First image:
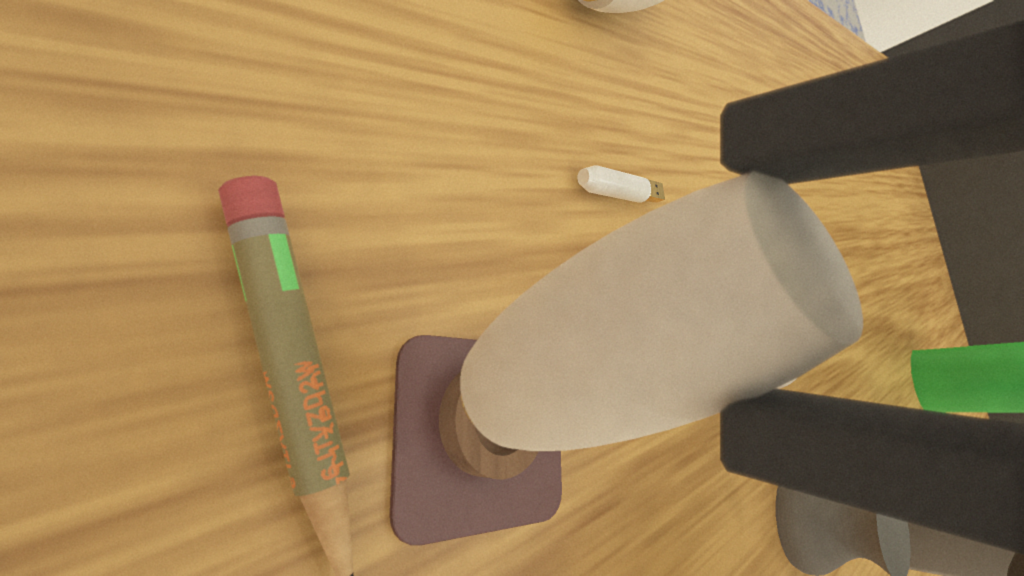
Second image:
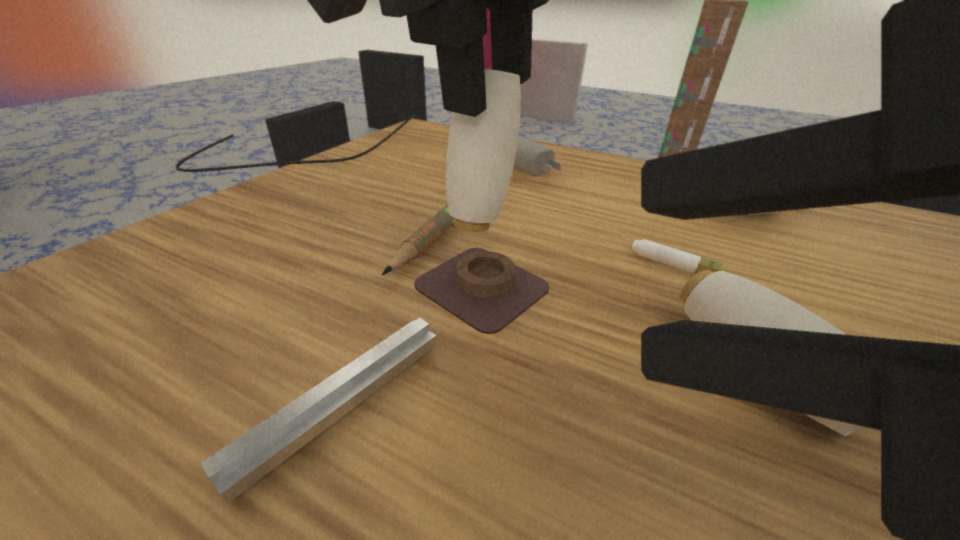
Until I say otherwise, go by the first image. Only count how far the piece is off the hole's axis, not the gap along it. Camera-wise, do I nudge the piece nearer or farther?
farther
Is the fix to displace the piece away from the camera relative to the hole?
Yes
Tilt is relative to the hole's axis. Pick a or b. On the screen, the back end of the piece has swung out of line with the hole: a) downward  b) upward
b
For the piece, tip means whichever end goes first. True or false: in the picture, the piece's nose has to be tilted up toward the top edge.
True
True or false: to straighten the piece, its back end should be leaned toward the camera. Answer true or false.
false
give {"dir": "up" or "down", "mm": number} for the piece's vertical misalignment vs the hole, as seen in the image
{"dir": "up", "mm": 5.6}
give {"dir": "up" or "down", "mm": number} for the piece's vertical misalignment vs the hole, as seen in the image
{"dir": "up", "mm": 5.6}
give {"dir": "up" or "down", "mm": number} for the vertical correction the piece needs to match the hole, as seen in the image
{"dir": "down", "mm": 5.6}
